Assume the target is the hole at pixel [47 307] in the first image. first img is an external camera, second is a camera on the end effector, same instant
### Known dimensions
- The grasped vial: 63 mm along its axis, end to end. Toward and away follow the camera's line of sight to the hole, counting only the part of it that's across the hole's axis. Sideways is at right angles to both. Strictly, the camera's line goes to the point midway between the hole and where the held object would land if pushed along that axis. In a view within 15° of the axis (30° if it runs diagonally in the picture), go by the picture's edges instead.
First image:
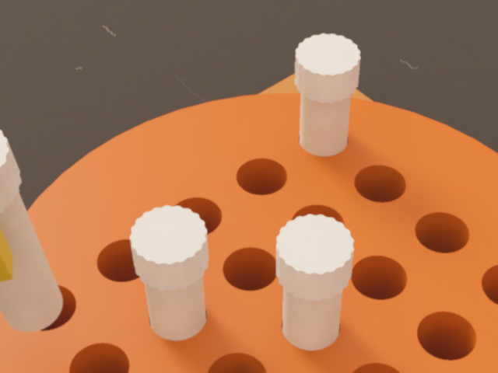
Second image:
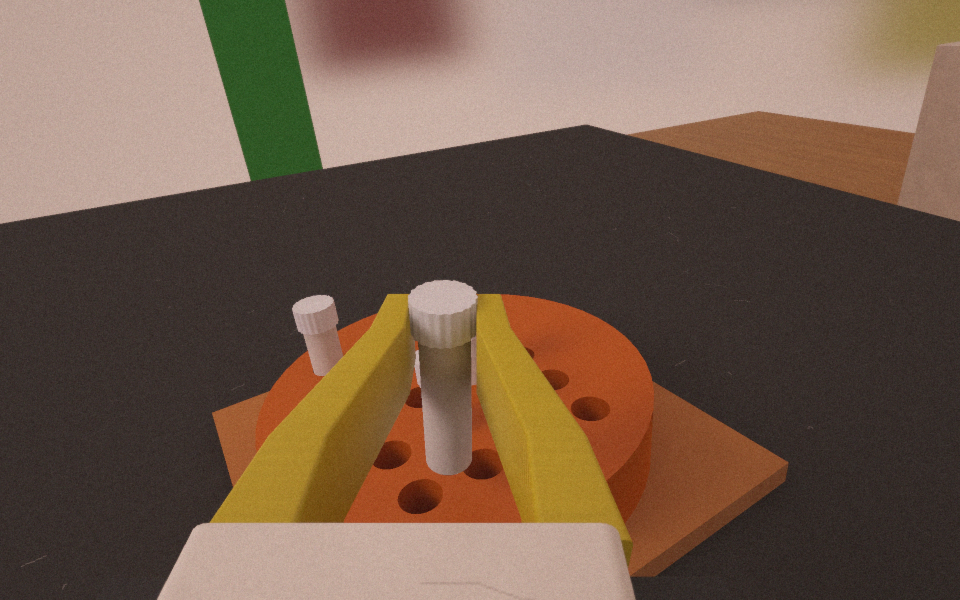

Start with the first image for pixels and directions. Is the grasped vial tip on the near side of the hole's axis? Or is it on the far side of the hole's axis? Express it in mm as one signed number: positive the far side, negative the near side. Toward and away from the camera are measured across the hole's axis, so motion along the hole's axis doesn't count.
-11.7
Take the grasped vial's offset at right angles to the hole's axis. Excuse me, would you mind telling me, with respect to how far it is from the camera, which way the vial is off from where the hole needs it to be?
Too near the camera
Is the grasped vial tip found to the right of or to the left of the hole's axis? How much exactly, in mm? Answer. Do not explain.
left, 3.4 mm
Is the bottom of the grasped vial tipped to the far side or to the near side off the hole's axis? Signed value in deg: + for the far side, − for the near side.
5
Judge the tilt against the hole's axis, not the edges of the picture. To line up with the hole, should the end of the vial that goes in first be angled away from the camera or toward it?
toward
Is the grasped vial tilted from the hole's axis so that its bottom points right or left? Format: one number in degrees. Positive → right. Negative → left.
5
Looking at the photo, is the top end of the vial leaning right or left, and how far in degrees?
Left, 5°
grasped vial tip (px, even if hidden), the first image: [34, 307]
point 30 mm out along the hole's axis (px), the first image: [28, 237]
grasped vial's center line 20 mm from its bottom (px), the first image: [14, 266]
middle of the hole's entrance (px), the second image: [420, 495]
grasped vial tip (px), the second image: [449, 459]
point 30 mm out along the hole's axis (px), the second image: [407, 428]
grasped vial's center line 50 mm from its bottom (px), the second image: [444, 335]
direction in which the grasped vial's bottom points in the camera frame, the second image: [0.00, 0.86, 0.51]
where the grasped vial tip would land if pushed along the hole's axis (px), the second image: [455, 495]
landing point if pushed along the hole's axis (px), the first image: [44, 343]
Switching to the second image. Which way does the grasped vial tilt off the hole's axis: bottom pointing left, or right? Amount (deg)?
left, 5°
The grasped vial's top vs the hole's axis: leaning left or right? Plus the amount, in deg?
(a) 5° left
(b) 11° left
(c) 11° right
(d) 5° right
d
